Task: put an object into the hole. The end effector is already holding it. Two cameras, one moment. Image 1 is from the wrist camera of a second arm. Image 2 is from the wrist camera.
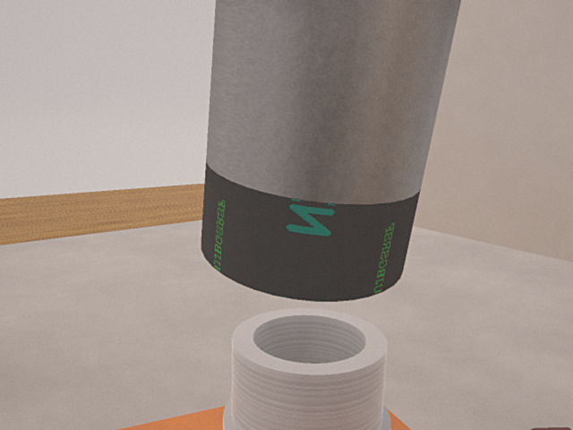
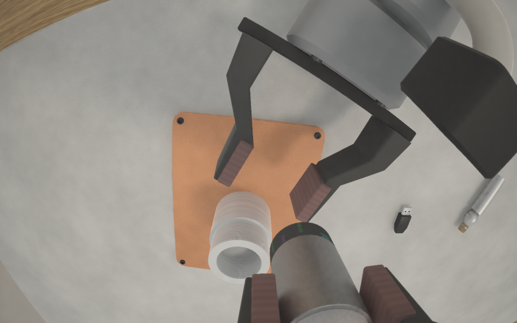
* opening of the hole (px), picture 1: (309, 336)
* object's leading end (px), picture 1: (302, 252)
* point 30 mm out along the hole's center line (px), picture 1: (314, 210)
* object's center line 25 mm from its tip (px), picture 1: (329, 51)
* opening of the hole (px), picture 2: (238, 263)
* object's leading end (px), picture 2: (301, 250)
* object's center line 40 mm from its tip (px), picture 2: (320, 316)
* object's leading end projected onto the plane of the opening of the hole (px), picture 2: (292, 206)

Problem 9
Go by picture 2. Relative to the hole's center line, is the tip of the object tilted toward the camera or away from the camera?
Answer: away

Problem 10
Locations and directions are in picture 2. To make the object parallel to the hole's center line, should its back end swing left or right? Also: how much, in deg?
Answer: left, 0.9°

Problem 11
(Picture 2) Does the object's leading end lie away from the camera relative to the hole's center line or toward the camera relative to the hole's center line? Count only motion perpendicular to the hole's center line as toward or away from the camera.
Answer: toward

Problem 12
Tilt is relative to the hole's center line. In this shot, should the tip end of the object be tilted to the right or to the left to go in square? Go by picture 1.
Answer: It should be tilted to the right.
